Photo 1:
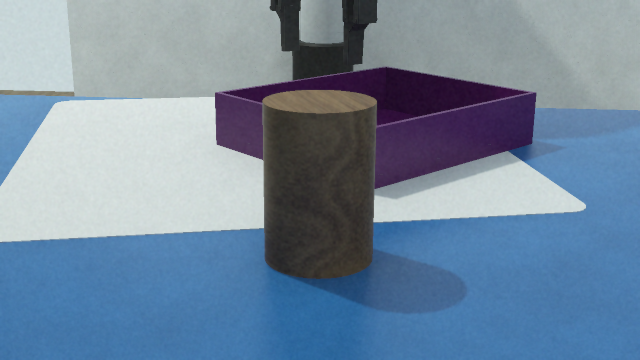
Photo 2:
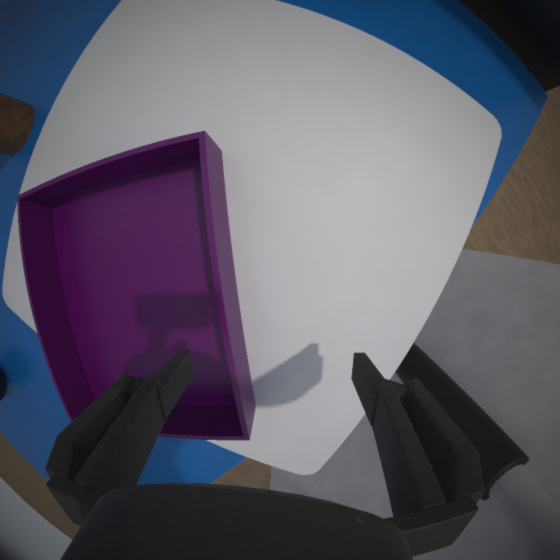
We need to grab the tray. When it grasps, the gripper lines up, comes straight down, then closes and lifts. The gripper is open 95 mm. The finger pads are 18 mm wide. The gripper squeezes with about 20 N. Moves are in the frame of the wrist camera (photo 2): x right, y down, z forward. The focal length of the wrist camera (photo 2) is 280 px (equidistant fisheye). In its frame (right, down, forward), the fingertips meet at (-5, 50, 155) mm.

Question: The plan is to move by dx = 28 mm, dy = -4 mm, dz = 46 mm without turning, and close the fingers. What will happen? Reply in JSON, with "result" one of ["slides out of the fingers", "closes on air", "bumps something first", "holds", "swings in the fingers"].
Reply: {"result": "bumps something first"}

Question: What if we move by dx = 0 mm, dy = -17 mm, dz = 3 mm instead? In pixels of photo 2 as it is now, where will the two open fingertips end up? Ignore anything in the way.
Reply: (191, 335) and (352, 336)

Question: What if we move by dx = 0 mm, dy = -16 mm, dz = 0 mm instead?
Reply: (190, 337) and (353, 339)

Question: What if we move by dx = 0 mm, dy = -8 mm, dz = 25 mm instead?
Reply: (202, 341) and (343, 343)
